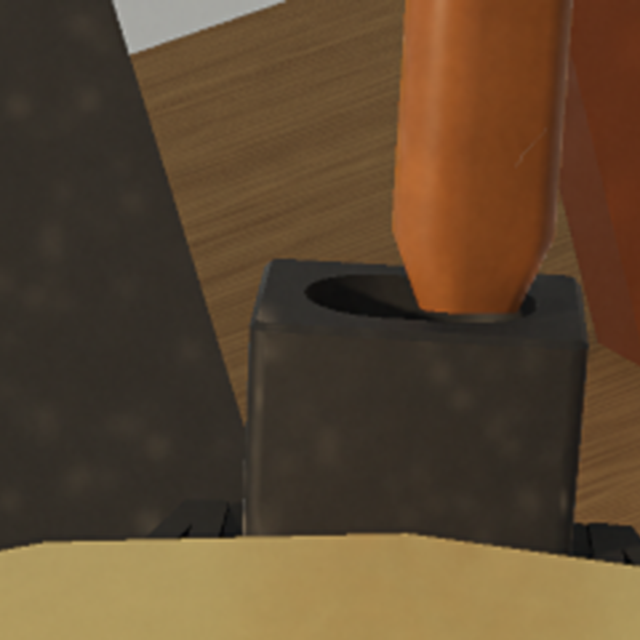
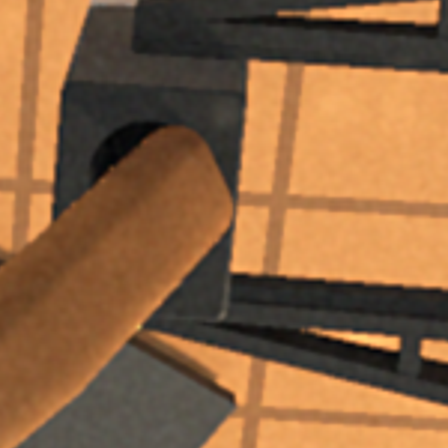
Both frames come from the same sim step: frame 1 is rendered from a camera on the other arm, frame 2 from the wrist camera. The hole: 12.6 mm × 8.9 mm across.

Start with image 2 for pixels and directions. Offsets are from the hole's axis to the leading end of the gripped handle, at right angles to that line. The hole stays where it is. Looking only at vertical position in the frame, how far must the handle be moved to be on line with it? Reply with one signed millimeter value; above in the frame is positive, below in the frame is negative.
-2 mm

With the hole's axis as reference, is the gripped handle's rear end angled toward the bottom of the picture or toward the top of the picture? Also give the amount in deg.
Up, 1 deg

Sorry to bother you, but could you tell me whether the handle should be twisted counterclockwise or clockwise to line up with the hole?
Clockwise

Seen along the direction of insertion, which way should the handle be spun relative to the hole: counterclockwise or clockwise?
It should be spun clockwise.

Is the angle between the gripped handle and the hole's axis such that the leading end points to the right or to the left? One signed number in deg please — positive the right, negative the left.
10

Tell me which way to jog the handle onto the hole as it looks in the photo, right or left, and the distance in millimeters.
Left, 4 millimeters
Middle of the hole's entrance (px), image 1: (421, 297)
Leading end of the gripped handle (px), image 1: (468, 309)
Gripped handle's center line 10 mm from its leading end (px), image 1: (481, 115)
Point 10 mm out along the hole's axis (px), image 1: (432, 111)
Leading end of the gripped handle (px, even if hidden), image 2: (196, 175)
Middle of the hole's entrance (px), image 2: (144, 203)
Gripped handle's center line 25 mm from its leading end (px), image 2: (126, 245)
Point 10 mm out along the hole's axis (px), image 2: (138, 233)
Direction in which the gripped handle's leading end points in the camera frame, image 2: [0.33, -0.35, 0.88]
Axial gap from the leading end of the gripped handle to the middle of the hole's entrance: 1 mm
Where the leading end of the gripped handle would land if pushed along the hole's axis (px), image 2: (196, 173)
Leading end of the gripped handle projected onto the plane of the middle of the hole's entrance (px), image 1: (467, 319)

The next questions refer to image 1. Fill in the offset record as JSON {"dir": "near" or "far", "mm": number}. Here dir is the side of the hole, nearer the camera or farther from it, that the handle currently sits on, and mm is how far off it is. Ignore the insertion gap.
{"dir": "near", "mm": 4}

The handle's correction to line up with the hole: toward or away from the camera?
Away

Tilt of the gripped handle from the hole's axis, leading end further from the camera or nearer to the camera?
Nearer

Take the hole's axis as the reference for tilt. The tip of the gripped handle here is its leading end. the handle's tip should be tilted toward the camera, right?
no
